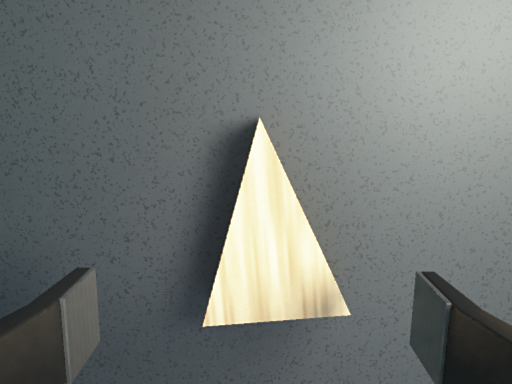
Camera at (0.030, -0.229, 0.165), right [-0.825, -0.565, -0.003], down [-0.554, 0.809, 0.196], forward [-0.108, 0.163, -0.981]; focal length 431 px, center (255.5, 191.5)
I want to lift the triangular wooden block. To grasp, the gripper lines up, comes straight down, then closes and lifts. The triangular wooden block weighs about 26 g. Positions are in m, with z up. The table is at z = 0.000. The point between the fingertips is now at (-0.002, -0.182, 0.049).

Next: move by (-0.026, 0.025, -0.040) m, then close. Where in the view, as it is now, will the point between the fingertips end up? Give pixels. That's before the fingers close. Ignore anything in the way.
(274, 344)

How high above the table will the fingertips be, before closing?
0.009 m

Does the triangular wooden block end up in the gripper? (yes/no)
no

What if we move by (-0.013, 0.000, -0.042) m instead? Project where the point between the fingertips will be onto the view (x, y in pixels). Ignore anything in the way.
(283, 275)

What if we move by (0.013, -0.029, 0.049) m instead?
(287, 268)

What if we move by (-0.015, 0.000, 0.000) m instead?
(297, 333)

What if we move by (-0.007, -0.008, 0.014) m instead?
(293, 323)

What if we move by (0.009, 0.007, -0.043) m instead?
(227, 257)

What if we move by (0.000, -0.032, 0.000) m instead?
(320, 218)
